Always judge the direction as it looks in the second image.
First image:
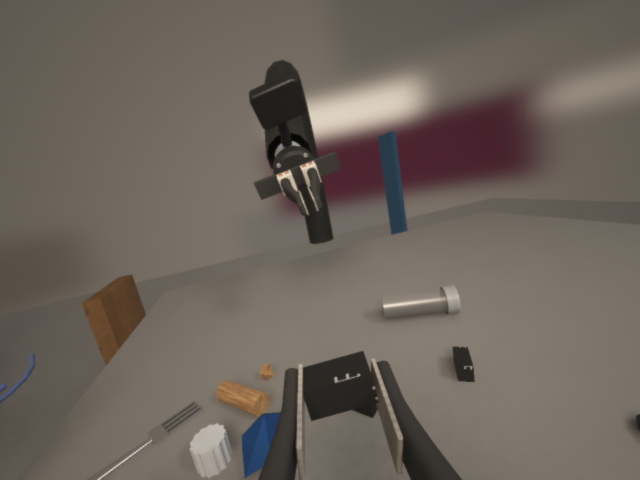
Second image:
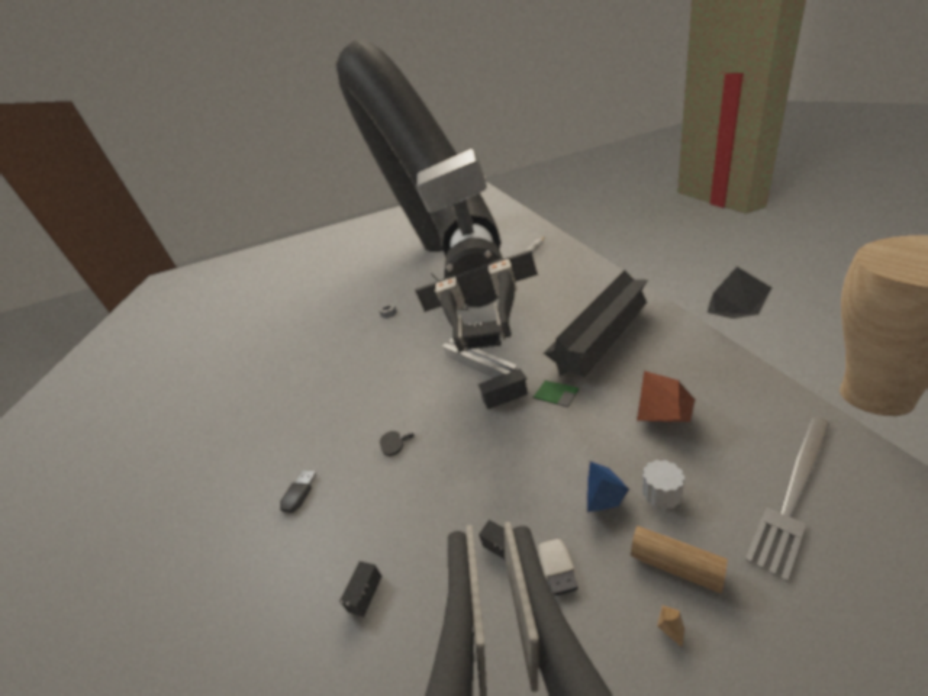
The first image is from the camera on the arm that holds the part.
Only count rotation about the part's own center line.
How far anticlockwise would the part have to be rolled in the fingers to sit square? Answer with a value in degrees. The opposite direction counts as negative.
12
